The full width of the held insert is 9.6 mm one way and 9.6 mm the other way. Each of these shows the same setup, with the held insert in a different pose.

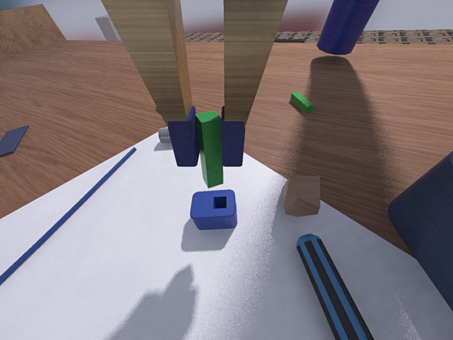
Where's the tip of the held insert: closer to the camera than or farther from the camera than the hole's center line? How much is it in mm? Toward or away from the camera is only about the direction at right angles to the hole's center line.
Closer, 2.2 mm
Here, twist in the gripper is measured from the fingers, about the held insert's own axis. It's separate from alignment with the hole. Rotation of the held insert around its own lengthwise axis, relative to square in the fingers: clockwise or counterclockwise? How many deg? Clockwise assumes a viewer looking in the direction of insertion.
Counterclockwise, 24°
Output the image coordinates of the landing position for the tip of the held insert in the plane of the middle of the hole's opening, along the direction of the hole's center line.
(219, 205)
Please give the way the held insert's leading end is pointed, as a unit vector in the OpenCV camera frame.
[0.00, 0.75, 0.66]

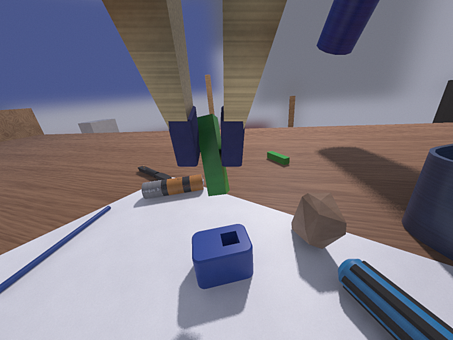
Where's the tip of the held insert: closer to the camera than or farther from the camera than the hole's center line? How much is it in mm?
Farther, 3.6 mm
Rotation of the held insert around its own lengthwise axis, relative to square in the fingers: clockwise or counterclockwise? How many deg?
Clockwise, 12°
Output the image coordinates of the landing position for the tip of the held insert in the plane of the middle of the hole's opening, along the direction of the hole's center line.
(224, 234)
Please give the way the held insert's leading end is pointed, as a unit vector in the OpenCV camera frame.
[0.17, 0.98, 0.06]

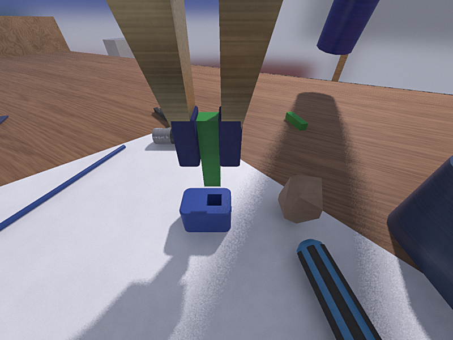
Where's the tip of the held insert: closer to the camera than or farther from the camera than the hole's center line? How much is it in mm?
0.0 mm
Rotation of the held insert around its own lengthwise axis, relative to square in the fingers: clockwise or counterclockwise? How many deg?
0°
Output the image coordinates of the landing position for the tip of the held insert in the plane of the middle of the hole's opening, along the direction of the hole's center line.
(214, 199)
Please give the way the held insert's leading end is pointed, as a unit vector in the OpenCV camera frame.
[0.00, 0.75, 0.66]
